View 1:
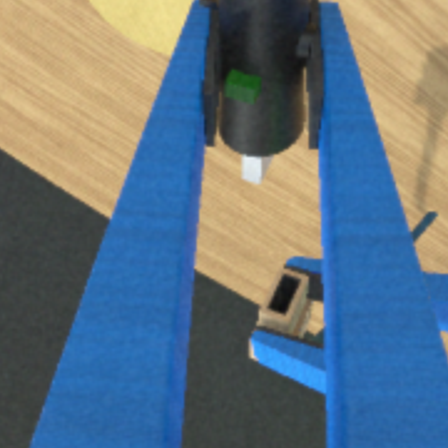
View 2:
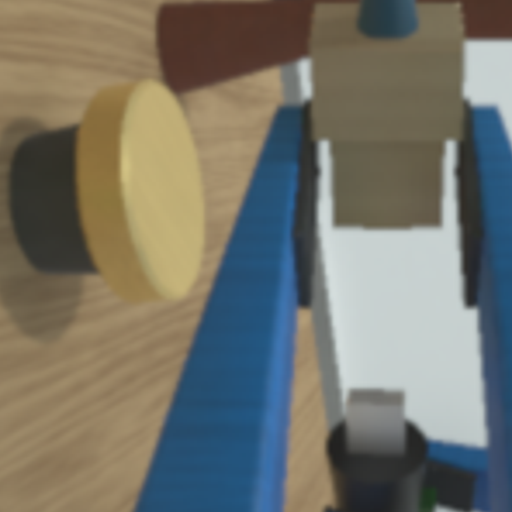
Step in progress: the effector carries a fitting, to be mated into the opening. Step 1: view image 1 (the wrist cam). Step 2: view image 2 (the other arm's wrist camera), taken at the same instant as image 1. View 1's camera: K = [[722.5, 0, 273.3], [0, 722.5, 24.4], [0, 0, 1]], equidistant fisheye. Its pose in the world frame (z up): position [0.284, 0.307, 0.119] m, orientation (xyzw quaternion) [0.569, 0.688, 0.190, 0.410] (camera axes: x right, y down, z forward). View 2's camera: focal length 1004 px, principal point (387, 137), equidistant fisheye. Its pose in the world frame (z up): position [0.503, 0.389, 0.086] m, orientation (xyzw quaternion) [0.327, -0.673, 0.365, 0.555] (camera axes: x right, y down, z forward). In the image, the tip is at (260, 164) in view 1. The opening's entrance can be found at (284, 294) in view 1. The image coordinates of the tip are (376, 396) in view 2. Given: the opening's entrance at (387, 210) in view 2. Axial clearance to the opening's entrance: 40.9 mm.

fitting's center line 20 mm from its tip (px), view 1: (262, 85)
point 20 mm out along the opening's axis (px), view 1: (288, 246)
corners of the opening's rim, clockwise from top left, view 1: (284, 274), (299, 280), (284, 313), (268, 308)
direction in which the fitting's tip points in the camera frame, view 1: [-0.03, 0.76, 0.65]
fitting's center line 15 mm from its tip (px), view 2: (376, 457)
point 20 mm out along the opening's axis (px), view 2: (387, 332)
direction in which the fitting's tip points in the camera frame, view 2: [0.00, -0.83, -0.56]
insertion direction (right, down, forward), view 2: [0.00, -0.83, -0.56]
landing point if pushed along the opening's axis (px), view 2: (373, 174)
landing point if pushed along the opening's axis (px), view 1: (257, 277)

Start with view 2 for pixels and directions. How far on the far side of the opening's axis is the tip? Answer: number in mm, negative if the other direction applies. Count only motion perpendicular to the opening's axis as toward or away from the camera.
7.0

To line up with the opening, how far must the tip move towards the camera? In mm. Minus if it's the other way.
7.0

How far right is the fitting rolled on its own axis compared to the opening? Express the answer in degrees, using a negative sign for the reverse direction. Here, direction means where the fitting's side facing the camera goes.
-2

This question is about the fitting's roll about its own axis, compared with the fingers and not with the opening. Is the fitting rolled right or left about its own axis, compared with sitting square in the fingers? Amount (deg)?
19 degrees right

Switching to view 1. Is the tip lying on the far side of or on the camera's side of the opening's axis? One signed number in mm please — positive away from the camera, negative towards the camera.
3.9
